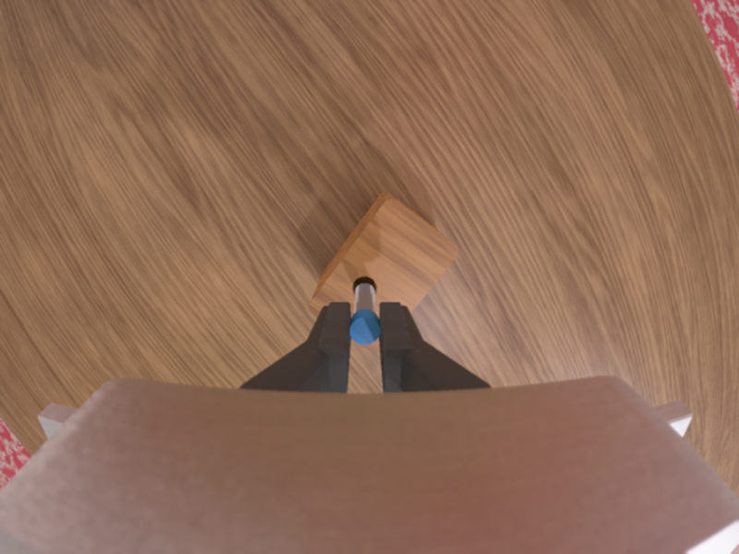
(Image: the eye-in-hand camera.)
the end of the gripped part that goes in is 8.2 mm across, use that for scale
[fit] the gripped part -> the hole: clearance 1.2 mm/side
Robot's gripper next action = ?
It's lined up and straight, so guide it straight in.
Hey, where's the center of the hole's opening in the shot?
[364, 288]
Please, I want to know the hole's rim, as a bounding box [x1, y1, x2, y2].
[352, 276, 376, 299]
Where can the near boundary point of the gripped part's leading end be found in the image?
[364, 283]
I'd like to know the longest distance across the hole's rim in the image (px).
24 px
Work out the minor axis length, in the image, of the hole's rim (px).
23 px
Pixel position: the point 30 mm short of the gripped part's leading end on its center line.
[364, 320]
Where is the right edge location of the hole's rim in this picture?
[376, 288]
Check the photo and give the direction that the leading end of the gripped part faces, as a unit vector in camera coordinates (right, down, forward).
[0.00, -0.27, 0.96]
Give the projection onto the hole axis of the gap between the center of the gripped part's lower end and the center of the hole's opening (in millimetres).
4.8 mm
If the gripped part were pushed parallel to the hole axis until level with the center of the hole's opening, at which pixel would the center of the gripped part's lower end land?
[364, 288]
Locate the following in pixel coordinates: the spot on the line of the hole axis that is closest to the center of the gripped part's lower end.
[364, 291]
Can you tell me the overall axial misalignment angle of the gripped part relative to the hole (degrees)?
0°
